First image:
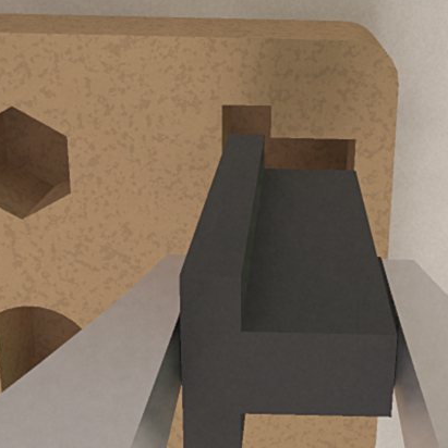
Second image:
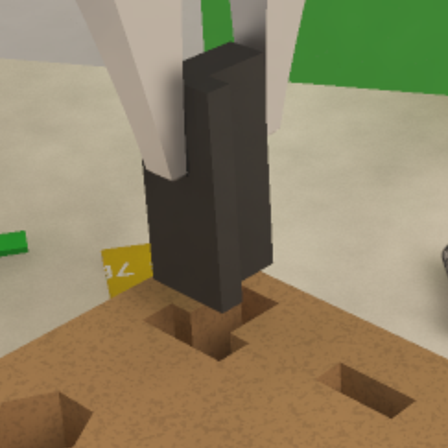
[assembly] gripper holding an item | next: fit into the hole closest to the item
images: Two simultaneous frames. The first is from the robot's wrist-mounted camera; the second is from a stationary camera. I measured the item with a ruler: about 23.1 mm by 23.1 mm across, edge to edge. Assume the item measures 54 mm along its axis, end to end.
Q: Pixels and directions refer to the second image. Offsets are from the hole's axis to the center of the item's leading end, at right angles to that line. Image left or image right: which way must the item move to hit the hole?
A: Image left
